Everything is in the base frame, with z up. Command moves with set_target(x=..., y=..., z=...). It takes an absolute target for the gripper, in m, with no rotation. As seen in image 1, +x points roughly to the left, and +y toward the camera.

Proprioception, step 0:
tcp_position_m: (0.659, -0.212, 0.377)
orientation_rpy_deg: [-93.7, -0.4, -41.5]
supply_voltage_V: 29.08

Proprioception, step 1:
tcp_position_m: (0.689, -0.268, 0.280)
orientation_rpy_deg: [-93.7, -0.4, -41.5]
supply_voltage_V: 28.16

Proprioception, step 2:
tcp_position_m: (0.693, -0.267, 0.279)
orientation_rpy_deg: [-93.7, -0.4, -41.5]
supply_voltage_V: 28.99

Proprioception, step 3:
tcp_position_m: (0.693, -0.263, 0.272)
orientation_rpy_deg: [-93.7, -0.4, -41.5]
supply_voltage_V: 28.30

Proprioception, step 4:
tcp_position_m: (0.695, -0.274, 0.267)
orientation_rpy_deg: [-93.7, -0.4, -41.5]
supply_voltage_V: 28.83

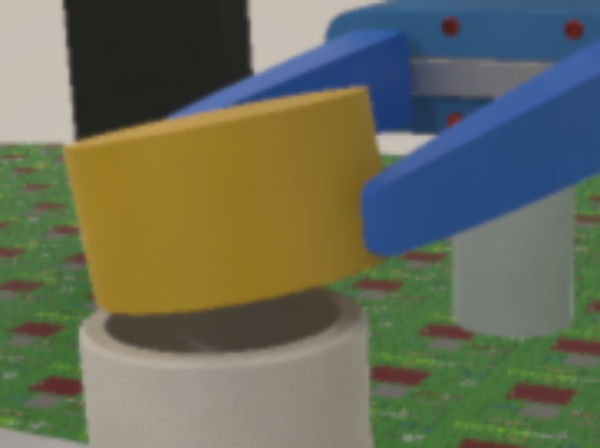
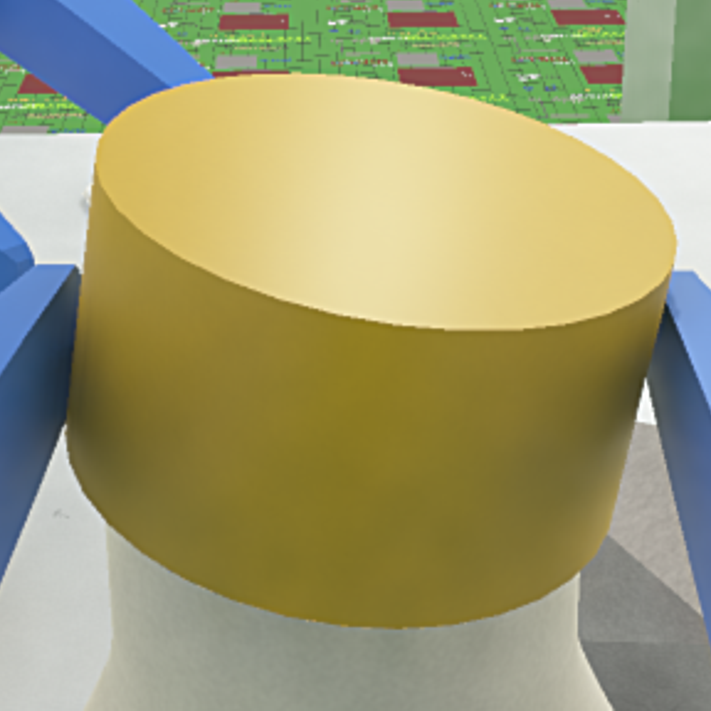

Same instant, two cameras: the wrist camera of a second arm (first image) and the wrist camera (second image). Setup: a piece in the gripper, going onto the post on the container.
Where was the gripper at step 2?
(0.693, -0.267, 0.279)
